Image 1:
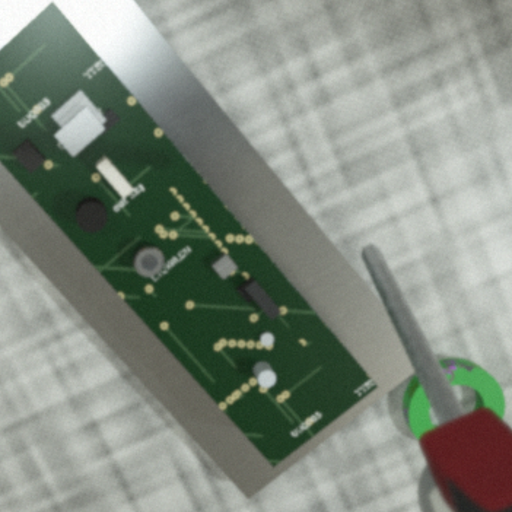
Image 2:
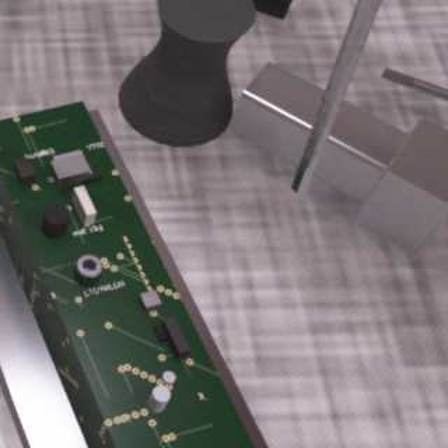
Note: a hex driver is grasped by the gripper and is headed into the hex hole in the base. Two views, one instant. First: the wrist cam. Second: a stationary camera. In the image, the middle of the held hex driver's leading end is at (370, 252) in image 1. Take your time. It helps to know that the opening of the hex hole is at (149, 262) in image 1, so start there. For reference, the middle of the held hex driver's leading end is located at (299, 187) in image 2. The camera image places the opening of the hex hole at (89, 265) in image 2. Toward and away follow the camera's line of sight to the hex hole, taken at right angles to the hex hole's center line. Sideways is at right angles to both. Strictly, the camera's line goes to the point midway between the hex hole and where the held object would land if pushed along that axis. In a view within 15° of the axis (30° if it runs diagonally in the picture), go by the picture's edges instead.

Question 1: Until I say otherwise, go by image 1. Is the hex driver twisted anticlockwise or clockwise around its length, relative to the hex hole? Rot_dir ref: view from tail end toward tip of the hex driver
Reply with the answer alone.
Clockwise
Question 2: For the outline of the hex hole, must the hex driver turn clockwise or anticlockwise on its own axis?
Anticlockwise
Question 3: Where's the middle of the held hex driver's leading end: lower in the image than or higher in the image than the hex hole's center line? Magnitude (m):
0.0117 m higher
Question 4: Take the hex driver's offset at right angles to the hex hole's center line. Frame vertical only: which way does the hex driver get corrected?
Toward the bottom
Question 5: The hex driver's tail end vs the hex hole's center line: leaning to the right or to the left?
Left
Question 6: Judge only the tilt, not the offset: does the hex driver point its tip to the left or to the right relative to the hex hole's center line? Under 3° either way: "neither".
Right
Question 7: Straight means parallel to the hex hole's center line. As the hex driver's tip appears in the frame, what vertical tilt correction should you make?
Tip tilted down
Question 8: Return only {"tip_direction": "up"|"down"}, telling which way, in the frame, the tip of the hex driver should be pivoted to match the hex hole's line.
{"tip_direction": "down"}
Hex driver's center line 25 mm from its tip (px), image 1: (393, 299)
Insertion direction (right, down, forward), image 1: [0.00, -0.30, 0.96]
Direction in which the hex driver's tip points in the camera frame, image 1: [0.10, -0.39, 0.92]
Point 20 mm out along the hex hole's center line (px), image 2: (101, 220)
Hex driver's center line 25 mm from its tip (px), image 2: (326, 115)
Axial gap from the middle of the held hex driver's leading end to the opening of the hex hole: 0.0403 m
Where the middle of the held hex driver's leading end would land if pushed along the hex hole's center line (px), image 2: (246, 282)
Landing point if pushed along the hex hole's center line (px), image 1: (321, 211)
